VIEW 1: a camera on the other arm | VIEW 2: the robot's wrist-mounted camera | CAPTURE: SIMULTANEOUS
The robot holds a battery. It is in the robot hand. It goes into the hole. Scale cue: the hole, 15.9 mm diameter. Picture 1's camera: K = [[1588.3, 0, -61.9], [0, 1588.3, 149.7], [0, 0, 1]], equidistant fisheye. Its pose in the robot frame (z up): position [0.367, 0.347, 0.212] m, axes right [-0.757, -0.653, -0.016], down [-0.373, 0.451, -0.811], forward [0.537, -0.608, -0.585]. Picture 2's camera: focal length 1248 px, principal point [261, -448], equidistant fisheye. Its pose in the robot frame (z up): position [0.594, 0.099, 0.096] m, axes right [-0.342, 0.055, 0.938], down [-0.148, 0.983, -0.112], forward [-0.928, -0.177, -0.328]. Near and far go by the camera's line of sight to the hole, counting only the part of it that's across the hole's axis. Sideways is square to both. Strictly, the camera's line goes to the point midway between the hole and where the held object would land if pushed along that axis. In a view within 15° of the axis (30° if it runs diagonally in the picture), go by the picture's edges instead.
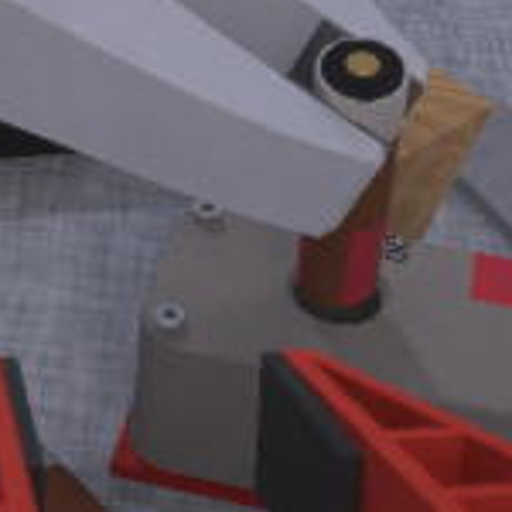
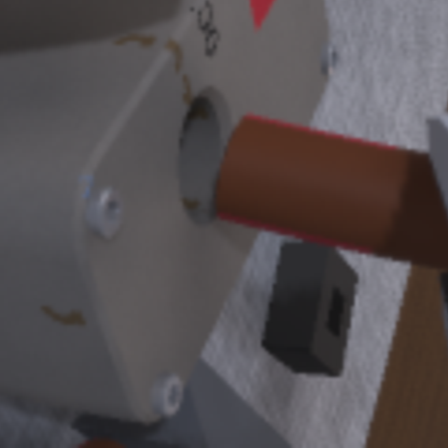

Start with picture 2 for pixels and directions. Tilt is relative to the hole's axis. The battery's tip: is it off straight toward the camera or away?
Toward, by 7.3°.
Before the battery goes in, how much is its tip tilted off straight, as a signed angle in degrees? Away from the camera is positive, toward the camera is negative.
-7.3°
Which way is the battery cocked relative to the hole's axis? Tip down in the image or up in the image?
Up
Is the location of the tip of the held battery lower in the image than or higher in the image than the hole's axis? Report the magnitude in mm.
1.0 mm lower
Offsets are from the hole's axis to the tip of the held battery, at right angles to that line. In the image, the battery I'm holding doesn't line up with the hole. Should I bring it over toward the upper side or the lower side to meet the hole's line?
upper
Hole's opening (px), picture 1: [339, 289]
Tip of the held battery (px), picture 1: [337, 275]
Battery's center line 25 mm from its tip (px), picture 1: [349, 179]
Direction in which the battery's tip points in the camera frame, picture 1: [0.11, 0.67, 0.73]
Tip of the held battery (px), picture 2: [233, 166]
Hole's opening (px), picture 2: [207, 156]
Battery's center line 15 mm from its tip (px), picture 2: [348, 193]
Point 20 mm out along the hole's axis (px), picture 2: [359, 164]
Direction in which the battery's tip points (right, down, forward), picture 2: [-0.95, -0.11, 0.30]
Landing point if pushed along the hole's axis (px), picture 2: [206, 164]
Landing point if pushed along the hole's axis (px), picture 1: [334, 290]
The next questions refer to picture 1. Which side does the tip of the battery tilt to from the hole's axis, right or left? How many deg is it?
1.7° right
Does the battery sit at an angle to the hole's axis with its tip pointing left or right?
Right
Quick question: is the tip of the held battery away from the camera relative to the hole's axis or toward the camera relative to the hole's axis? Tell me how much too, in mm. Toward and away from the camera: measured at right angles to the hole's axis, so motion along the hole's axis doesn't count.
0.7 mm toward
